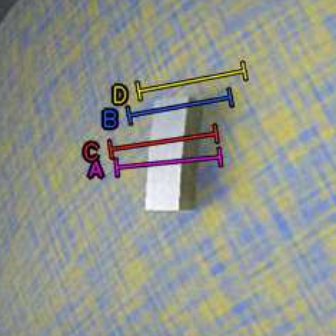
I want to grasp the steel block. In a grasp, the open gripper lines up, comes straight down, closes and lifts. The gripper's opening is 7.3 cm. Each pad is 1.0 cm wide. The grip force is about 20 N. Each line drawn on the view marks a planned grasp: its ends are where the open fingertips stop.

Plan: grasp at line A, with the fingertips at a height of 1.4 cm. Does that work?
Yes
